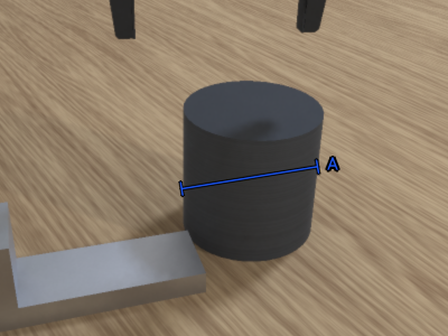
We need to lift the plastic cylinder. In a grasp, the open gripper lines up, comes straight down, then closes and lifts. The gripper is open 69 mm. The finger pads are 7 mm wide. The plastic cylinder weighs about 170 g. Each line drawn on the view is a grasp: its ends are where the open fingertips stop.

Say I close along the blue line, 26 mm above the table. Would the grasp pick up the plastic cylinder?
Yes
